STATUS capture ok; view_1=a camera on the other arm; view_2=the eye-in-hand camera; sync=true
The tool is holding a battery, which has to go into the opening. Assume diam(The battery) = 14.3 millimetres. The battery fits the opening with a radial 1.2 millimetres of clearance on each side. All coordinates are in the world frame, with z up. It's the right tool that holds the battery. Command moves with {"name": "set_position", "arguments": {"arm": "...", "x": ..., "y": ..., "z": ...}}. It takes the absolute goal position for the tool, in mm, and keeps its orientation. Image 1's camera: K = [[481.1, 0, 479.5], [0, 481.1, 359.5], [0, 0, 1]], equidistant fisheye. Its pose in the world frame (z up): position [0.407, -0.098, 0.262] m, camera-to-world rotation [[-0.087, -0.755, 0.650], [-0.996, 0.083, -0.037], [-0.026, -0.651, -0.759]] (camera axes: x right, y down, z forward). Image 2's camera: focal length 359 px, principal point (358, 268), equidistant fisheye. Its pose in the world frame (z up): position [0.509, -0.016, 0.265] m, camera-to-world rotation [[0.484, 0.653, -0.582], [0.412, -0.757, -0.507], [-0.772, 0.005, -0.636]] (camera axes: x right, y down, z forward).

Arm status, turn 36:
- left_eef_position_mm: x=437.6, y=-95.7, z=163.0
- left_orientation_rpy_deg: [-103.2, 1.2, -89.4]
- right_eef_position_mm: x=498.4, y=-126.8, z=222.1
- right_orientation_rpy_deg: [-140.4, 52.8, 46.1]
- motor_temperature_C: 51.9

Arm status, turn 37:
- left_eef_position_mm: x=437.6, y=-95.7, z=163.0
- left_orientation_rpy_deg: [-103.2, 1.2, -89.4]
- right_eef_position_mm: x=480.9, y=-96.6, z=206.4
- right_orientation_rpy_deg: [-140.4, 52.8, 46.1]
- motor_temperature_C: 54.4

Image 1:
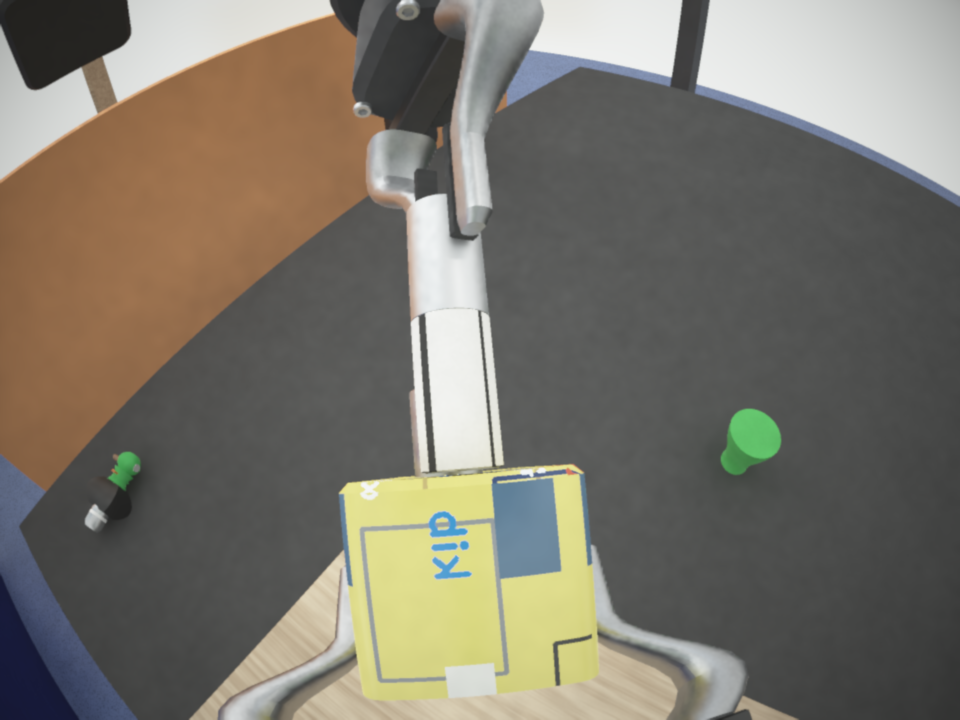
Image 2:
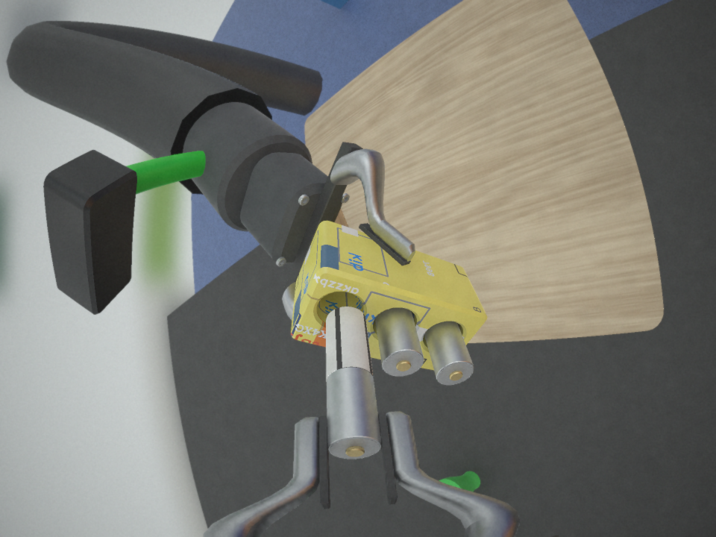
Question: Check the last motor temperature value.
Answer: 54.4 C

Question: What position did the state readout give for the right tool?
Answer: x=480.9, y=-96.6, z=206.4

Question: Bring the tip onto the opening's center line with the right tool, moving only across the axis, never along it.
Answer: {"name": "set_position", "arguments": {"arm": "right", "x": 479.4, "y": -93.9, "z": 209.3}}
